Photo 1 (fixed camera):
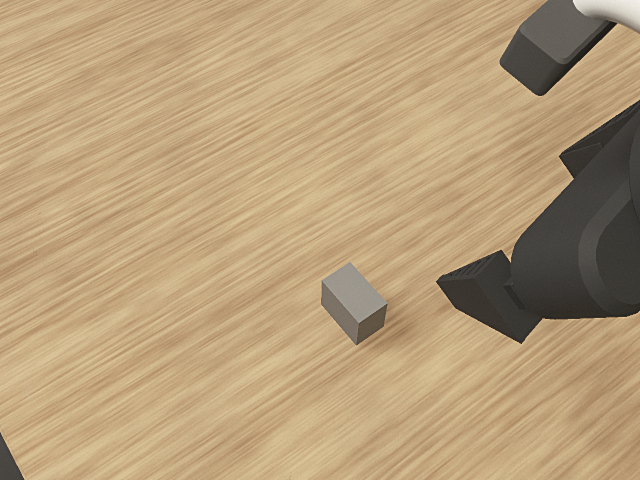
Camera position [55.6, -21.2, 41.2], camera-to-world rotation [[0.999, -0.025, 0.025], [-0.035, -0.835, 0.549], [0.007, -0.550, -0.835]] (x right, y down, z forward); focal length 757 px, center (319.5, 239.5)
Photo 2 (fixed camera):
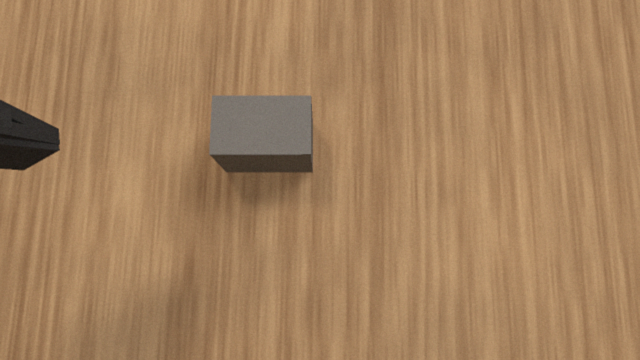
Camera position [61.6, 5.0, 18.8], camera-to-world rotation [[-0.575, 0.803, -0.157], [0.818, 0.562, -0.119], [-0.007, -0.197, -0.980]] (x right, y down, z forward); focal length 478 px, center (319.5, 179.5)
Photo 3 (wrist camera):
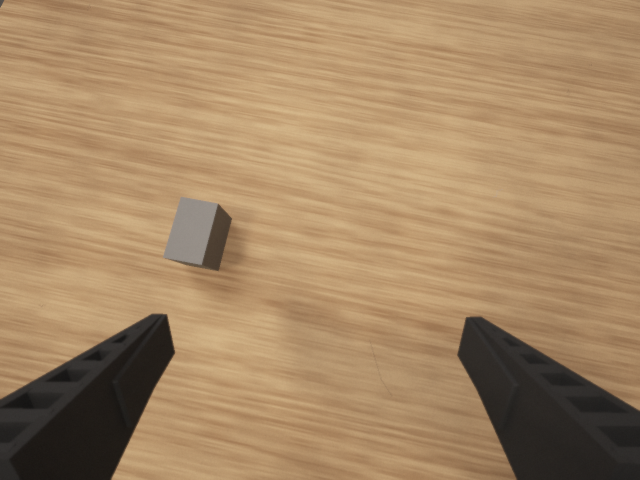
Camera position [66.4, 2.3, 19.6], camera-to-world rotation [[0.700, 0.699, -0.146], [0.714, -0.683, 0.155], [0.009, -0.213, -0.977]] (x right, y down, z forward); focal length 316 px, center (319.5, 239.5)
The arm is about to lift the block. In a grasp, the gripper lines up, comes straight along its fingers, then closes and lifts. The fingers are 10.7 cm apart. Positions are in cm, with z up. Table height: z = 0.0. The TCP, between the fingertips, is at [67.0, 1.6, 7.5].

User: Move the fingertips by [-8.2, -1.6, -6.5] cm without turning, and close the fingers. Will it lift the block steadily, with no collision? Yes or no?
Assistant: Yes

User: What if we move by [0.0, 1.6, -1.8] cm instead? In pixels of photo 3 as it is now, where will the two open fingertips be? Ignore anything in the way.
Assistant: [219, 304] and [465, 306]

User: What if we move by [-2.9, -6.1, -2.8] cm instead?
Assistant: [49, 380] and [292, 382]
